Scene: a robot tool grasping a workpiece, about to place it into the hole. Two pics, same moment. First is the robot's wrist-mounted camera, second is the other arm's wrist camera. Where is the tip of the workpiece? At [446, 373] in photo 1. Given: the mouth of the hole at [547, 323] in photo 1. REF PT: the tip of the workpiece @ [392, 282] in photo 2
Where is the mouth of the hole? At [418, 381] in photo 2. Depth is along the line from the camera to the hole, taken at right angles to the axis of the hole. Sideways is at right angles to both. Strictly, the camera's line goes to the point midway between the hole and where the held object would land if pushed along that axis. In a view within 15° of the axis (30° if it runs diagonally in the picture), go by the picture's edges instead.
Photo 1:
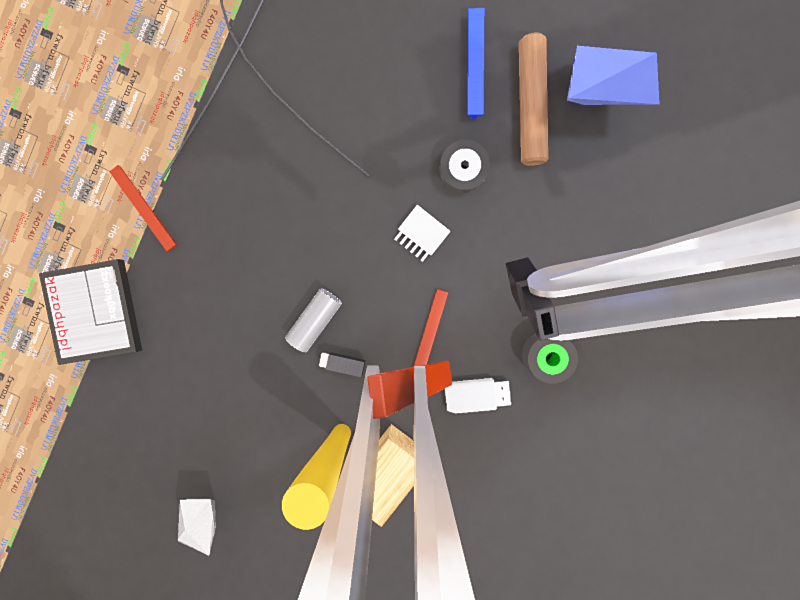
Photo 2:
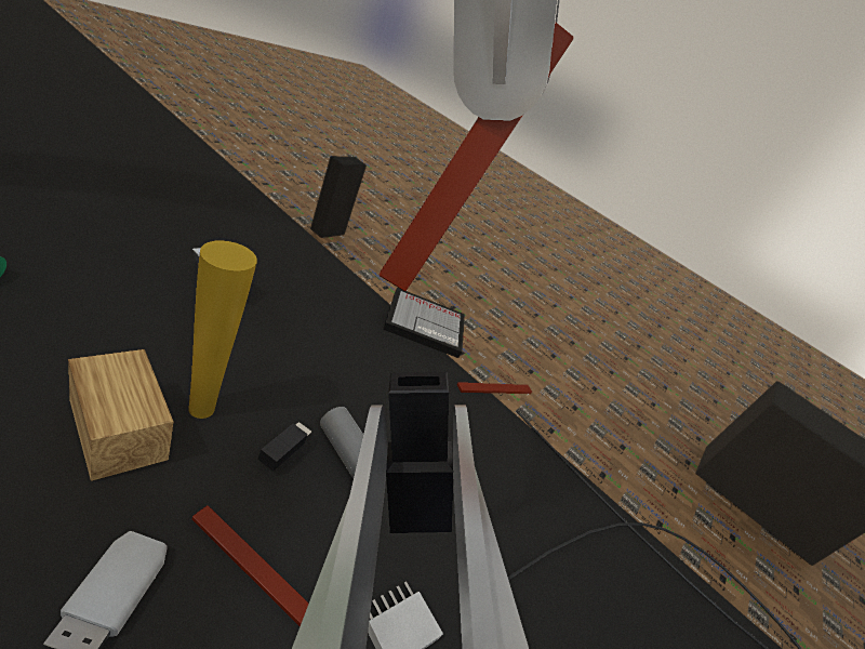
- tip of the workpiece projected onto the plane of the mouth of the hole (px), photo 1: [445, 365]
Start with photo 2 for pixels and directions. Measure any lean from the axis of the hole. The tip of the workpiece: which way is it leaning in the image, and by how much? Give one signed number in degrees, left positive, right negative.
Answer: 33.7°
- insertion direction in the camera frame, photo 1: [0.02, -0.43, 0.90]
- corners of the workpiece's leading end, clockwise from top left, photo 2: [379, 272], [405, 289], [405, 292], [378, 275]
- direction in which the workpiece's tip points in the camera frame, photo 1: [0.29, 0.09, 0.95]
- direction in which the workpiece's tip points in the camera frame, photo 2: [-0.55, 0.78, 0.30]
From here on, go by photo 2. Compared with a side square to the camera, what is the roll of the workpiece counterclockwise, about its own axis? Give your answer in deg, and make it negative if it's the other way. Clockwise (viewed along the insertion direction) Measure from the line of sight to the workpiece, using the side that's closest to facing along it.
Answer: 5.9
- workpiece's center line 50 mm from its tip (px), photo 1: [409, 385]
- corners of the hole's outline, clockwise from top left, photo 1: [540, 314], [549, 311], [553, 333], [544, 335]
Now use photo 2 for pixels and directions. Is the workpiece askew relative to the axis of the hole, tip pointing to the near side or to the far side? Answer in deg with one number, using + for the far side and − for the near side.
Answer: -7.0
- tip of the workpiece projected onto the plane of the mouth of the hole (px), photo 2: [393, 298]
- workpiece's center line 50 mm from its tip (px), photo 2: [495, 124]
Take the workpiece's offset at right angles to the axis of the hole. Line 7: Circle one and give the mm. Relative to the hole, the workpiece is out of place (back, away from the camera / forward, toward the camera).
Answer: Back, away from the camera, 40 mm
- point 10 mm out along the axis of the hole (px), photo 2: [418, 343]
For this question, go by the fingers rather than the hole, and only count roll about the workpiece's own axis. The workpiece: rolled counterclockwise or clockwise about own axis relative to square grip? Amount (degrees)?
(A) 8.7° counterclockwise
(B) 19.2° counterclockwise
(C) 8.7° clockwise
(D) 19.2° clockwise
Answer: A
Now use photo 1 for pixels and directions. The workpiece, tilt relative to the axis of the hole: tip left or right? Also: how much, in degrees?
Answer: right, 5.1°
